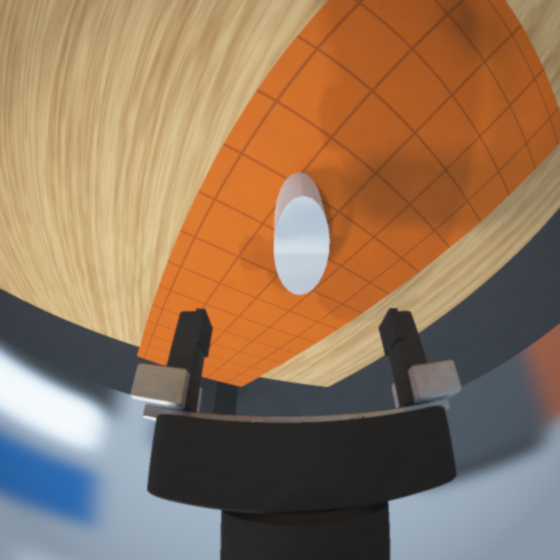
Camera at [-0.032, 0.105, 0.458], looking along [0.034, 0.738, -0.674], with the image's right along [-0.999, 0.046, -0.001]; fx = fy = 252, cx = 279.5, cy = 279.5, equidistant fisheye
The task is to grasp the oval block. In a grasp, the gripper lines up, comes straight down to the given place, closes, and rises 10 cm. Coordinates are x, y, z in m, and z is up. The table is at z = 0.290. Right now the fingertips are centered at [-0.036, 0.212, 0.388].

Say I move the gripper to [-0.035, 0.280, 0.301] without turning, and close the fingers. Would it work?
No
